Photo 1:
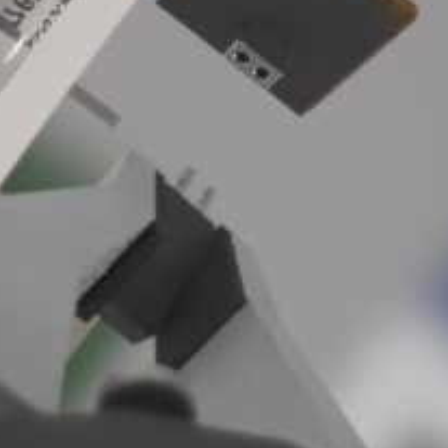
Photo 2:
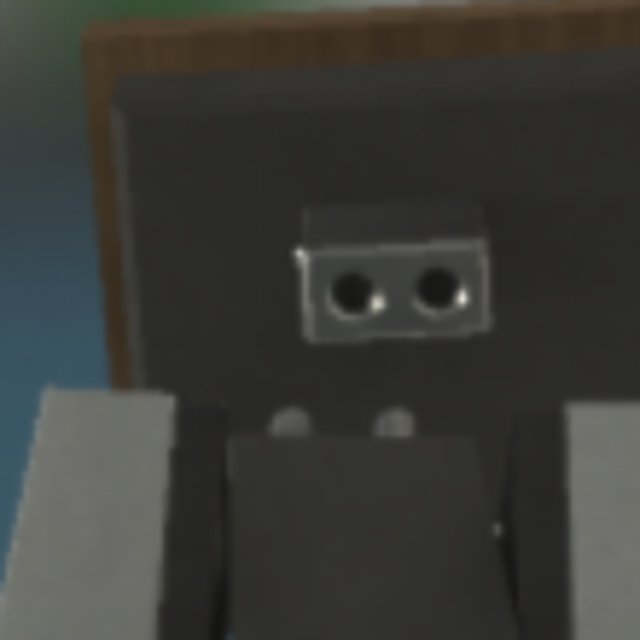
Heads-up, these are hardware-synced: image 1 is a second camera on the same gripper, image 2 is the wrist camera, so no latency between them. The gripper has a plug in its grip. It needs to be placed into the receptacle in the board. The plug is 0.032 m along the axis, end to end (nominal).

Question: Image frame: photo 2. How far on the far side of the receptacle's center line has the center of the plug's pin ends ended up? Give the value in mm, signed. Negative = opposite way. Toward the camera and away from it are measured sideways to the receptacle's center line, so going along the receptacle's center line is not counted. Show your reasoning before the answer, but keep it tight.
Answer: Photo 2: tip at (343, 427), receptacle at (395, 293)
Photo 1: tip at (200, 180), receptacle at (251, 66)
Let g be the gap along the axis, d the offset away from photo 2's camera, and s the offset to the right in photo 2
s ≈ -2.9 mm
In photo 2 it looks 6.7 mm out along the axis: 0.35 g + 0.94 d + 0.02 s = 6.7
In photo 1 it looks 21.6 mm out along the axis: 0.64 g - 0.74 d - 0.2 s = 21.6
Solving: g = 28.8 mm, d = -3.5 mm
=> -3.5
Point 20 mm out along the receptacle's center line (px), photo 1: (217, 129)
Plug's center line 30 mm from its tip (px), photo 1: (122, 308)
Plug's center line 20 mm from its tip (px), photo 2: (362, 607)
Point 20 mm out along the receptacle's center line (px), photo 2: (400, 423)
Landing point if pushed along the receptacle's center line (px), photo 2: (347, 239)
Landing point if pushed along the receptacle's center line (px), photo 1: (251, 85)
